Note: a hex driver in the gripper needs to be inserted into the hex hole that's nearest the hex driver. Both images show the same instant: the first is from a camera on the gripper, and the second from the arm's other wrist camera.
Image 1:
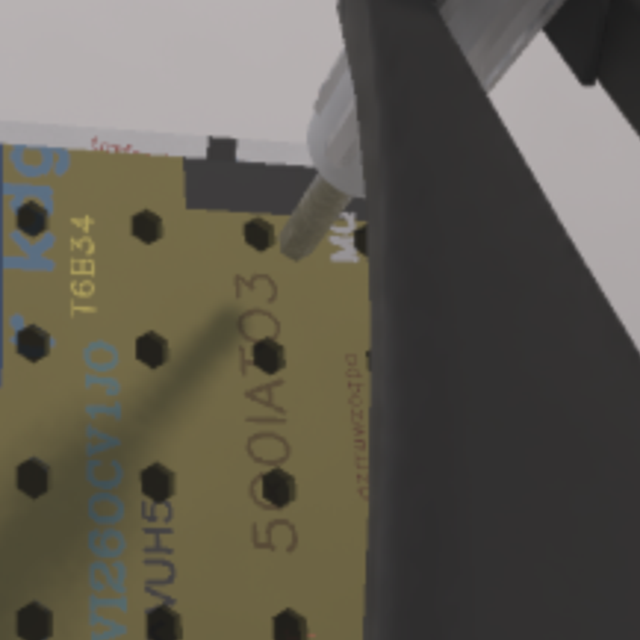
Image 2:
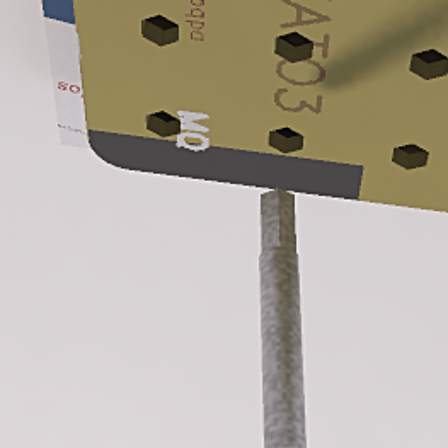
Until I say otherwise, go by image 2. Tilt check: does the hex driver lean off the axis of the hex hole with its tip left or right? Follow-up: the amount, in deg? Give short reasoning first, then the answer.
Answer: Tip at (276, 198)
30 mm back along its center line: (283, 386)
If it were straight, that would be at (243, 384)
The difference has a component of 39.1 px right
At about 7.85 px/mm, that's 39.1 / 7.85 = 5.0 mm
Its back end leans asin(5.0 / 30) = 10° that way, so its tip points left
So: 10° left
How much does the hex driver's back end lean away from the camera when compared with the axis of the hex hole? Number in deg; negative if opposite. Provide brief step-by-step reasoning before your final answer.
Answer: If it were straight, the hex driver would be seen about 52° from end-on
It's seen about 52° from end-on
Its back end leans 52 - 52 = 0°
So: 0
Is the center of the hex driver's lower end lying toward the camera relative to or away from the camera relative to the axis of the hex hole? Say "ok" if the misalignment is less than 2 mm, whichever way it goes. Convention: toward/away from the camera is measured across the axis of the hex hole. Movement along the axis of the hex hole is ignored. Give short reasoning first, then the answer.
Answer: Image 2: tip at (276, 198), hex hole at (285, 140)
Image 1: tip at (294, 244), hex hole at (259, 234)
Let g be the gap along the axis, d the offset away from image 2's camera, and s the offset to the right in image 2
s ≈ 0.2 mm
In image 2 it looks 7.9 mm out along the axis: 0.76 g + 0.65 d = 7.9
In image 1 it looks 4.4 mm across the axis (down is positive): -0.73 d - 0.69 s = 4.4
Solving: g = 15.7 mm, d = -6.2 mm
So: Toward
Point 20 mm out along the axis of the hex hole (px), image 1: (305, 195)
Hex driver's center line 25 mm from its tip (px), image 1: (331, 191)
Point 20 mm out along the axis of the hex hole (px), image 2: (266, 250)
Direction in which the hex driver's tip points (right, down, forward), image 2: [0.00, -0.89, 0.46]
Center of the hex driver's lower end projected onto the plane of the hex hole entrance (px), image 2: (292, 112)
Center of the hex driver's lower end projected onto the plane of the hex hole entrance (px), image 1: (259, 272)
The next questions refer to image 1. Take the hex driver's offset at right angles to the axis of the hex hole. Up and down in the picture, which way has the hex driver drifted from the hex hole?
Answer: Down
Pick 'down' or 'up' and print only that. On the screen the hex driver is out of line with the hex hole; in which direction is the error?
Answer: down
